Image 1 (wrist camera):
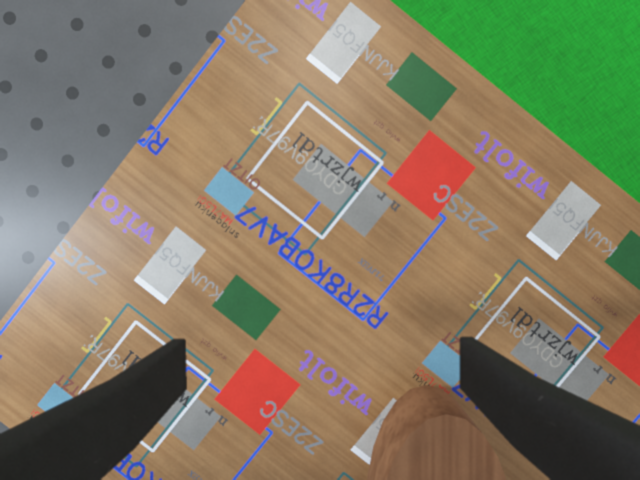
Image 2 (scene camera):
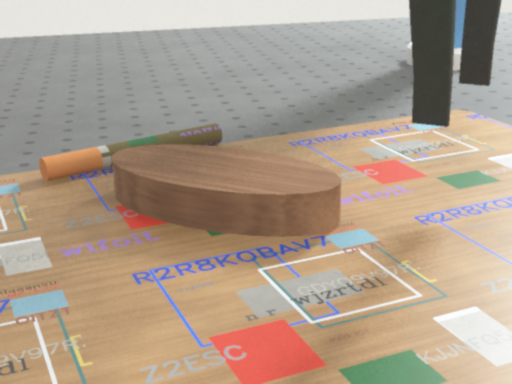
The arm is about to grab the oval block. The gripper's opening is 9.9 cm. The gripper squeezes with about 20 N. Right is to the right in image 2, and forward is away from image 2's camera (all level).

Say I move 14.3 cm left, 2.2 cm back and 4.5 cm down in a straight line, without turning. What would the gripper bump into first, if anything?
The oval block
